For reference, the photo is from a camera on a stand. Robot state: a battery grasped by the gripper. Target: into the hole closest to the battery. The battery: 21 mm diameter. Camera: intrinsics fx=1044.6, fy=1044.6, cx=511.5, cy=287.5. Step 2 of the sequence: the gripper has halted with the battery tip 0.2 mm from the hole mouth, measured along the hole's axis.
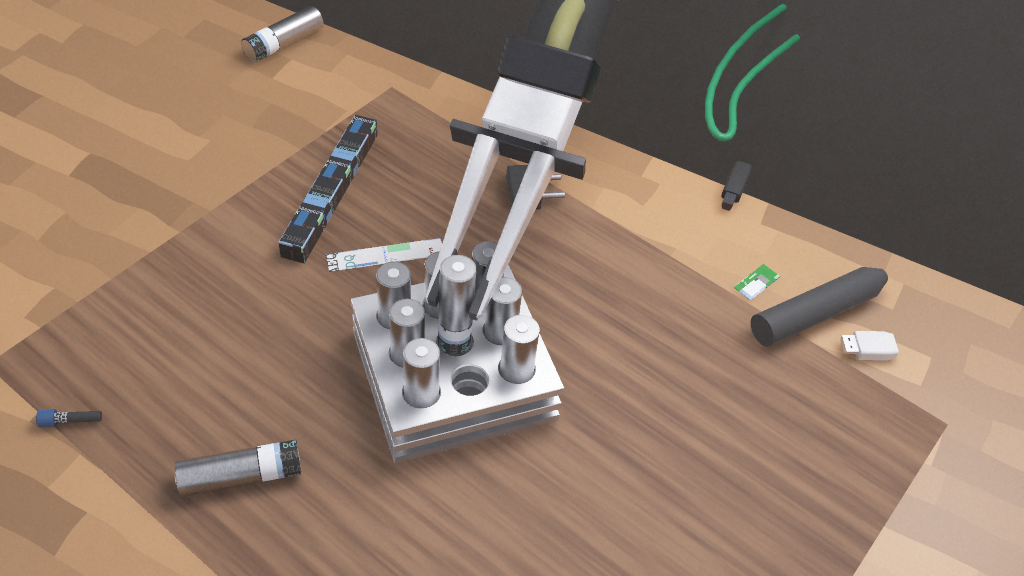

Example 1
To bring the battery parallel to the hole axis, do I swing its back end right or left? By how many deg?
0 degrees

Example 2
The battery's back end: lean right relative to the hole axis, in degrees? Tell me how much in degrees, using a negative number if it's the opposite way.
0

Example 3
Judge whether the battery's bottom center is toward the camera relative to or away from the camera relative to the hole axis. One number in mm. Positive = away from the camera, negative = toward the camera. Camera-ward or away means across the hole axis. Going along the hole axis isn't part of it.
0.1

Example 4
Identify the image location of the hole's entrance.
[455, 341]

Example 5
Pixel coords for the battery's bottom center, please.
[454, 340]

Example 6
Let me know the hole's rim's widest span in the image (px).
35 px

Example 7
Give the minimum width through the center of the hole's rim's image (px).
28 px

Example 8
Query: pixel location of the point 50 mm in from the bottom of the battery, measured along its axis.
[457, 290]

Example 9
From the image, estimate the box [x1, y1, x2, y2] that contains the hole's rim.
[437, 327, 472, 355]

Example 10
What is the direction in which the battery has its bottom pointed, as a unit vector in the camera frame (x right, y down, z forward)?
[-0.07, 0.64, 0.77]

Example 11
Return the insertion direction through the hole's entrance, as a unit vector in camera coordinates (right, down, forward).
[-0.07, 0.64, 0.77]

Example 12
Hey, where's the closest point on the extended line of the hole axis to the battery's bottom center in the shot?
[455, 341]

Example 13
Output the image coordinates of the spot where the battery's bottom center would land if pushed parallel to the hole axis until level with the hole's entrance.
[454, 341]
